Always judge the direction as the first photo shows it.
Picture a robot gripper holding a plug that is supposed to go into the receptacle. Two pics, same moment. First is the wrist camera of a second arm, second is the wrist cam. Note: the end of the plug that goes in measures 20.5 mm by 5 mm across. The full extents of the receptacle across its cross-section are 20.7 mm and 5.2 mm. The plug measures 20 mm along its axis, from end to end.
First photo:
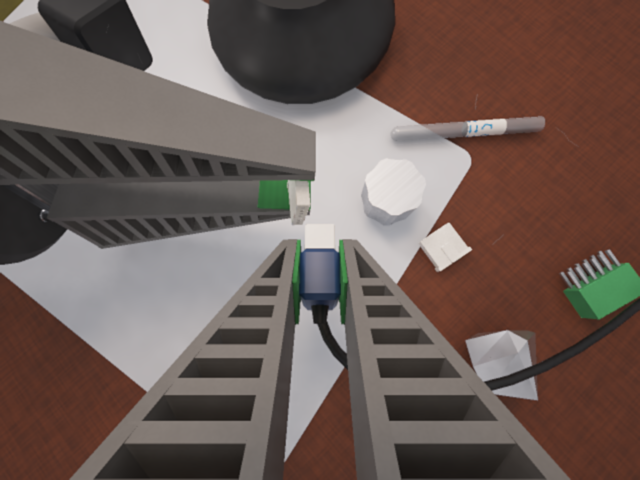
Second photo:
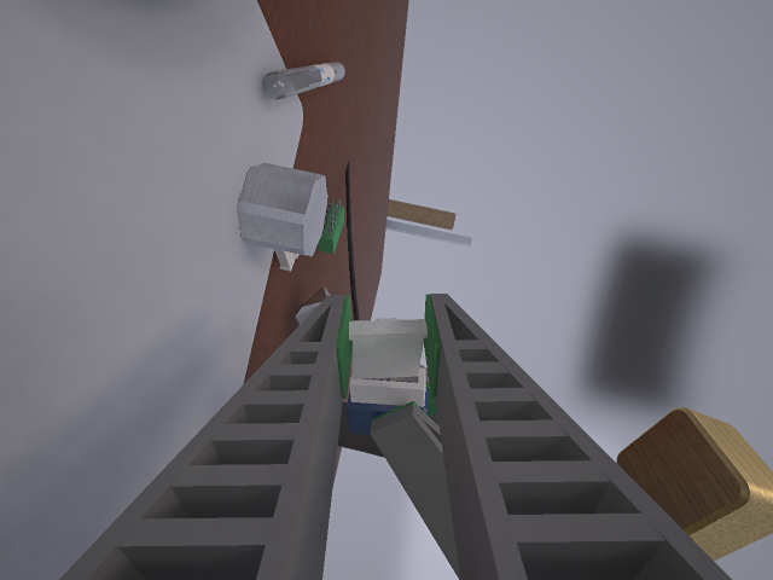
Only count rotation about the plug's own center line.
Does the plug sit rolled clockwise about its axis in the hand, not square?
yes
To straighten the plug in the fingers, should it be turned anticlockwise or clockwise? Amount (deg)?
5 degrees anticlockwise
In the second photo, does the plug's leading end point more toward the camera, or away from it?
away
